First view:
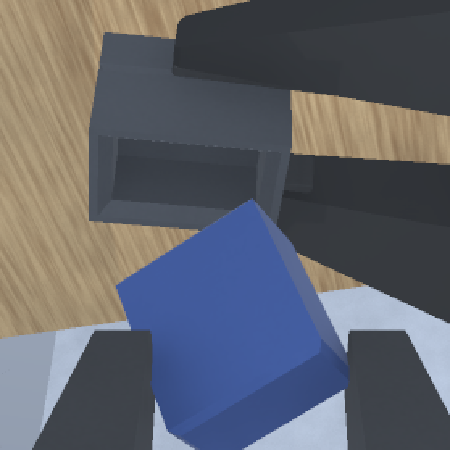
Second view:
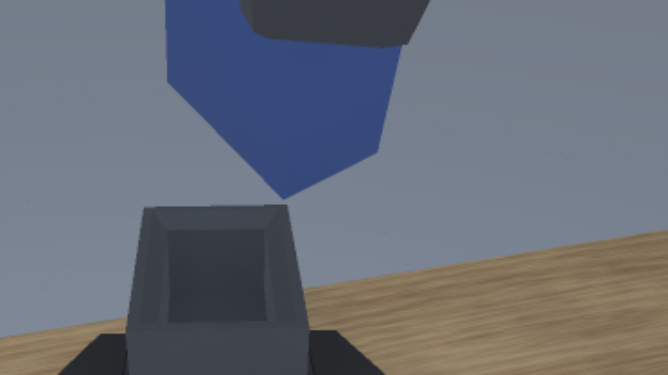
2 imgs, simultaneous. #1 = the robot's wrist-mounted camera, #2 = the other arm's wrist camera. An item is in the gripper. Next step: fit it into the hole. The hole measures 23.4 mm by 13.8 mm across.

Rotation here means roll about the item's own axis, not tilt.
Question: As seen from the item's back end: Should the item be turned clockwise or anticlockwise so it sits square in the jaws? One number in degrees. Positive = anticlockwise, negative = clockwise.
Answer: -27.3

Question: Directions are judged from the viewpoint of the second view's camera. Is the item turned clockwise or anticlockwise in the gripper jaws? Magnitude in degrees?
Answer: 27.3° anticlockwise

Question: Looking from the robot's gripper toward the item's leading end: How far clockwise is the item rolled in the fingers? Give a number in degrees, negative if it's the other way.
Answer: -27.3
